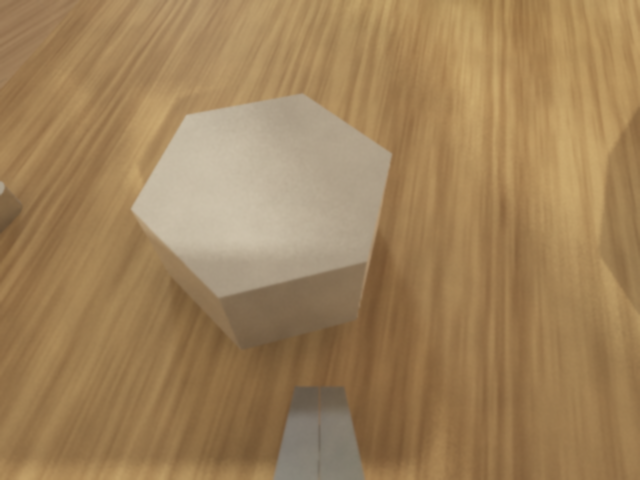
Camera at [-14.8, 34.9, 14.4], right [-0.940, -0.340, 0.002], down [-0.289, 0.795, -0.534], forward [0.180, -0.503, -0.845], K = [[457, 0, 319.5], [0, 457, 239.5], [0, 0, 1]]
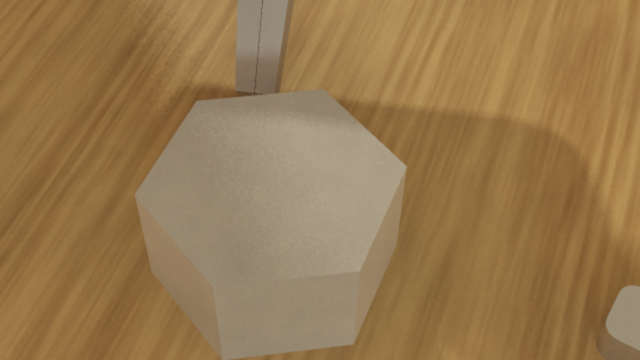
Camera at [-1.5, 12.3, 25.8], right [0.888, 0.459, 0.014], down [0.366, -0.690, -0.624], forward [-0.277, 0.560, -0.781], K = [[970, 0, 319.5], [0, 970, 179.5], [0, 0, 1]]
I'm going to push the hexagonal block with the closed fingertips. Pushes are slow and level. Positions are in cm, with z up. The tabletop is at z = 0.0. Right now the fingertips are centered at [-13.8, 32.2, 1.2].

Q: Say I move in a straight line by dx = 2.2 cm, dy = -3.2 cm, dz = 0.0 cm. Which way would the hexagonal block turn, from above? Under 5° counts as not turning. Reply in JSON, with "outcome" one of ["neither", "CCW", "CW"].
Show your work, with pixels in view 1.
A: The push goes from [319, 407] to [289, 285].
In view 1, it goes mostly up.
The center of mass is at [272, 218]. Projected to the push's height, it's at [274, 232].
The push's line passes through the center of mass.
Pushing up, through the center of mass, slides it with almost no turn.
Answer: {"outcome": "neither"}
